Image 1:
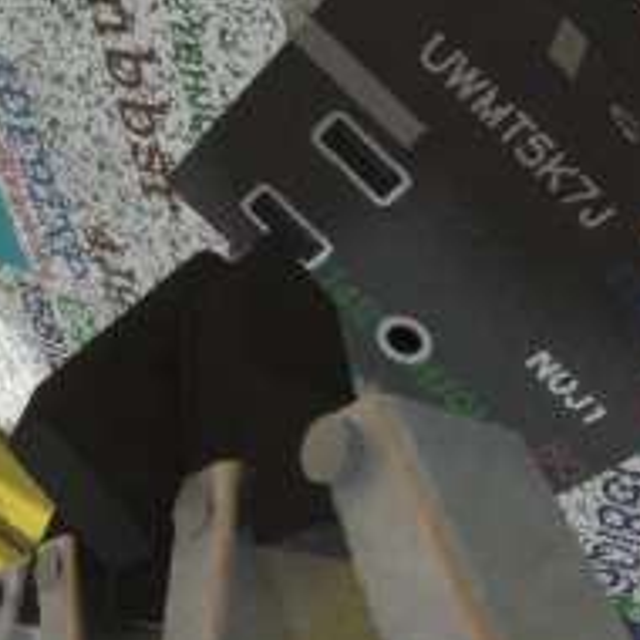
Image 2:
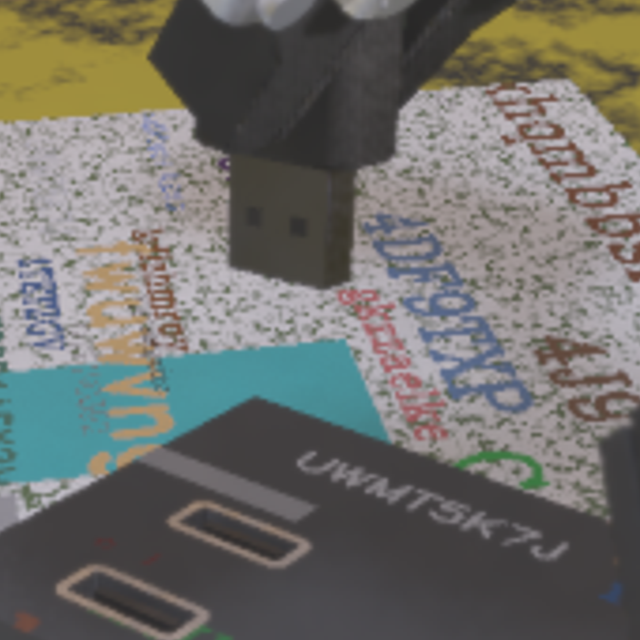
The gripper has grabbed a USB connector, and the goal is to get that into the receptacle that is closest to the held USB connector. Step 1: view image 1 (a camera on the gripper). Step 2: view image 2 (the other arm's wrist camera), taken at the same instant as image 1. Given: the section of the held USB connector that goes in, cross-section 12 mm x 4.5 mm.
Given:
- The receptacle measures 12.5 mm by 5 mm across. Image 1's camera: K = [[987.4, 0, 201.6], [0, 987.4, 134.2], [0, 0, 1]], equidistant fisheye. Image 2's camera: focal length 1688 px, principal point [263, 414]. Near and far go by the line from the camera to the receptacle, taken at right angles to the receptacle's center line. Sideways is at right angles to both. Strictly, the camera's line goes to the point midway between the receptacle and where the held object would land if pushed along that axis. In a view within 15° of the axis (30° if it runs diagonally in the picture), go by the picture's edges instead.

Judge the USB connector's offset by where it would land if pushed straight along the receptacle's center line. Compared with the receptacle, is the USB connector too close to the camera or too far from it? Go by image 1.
Too close
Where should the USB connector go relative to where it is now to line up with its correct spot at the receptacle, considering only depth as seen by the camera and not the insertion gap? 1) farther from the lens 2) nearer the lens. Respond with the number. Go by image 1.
1
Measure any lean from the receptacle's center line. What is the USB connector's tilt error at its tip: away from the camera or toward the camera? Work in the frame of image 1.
The tip is off by 2.9° away from the camera.
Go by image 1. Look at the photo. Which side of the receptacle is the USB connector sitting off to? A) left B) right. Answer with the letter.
B
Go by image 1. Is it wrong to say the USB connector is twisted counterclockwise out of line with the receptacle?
Yes
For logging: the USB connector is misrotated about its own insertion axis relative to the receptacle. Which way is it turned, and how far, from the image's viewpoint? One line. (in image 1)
clockwise 4.7 degrees
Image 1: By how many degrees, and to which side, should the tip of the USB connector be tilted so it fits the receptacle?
4.8° to the left
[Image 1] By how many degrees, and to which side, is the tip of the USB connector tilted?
4.8° to the right
